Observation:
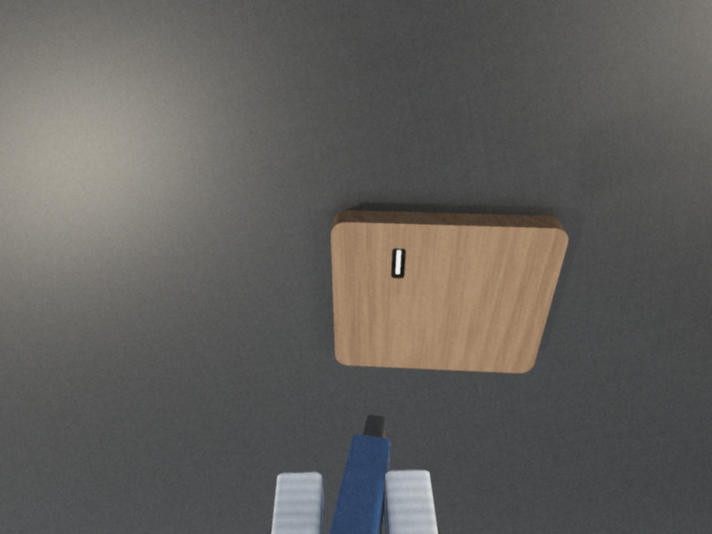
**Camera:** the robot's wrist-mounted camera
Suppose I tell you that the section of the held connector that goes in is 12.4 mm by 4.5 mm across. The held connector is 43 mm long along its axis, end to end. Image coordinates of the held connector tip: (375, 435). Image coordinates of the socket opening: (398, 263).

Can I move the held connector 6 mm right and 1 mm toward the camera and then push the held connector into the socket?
Not yet. Tilt the held connector's rear end 6.0° right and 8.2° away from the camera, pivoting on its tip. Then make that move, and push it straight in.
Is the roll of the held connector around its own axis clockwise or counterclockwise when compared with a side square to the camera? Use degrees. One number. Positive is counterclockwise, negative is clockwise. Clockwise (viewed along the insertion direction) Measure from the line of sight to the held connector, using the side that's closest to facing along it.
+6.1
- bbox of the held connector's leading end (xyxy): [365, 413, 386, 455]
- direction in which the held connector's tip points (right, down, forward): [0.17, -0.42, 0.89]
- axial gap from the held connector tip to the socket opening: 73 mm
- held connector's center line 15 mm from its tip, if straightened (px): (373, 495)
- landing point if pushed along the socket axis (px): (382, 265)
